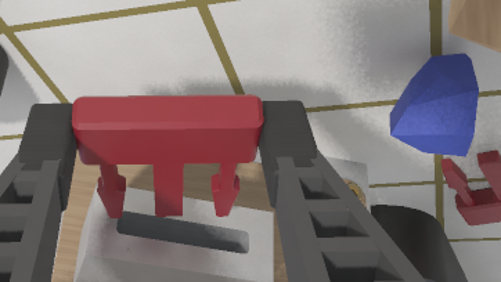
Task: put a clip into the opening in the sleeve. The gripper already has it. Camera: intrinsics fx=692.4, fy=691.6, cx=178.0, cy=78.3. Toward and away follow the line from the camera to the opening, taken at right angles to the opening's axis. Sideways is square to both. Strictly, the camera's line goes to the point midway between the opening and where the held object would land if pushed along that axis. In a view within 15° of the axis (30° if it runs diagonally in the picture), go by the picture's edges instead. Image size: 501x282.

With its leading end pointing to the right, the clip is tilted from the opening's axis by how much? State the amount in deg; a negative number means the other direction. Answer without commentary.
11.9
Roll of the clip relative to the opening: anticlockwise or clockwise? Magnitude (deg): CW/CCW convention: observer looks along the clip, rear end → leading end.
5.6° anticlockwise
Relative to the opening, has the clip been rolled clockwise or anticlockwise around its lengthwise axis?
anticlockwise
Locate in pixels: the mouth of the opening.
x=184, y=232
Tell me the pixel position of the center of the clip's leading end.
x=168, y=208
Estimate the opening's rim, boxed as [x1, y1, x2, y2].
[115, 209, 249, 254]
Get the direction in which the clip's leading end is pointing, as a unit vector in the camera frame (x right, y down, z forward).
[-0.01, 0.57, 0.82]
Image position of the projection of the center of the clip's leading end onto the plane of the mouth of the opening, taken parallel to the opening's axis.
x=164, y=216
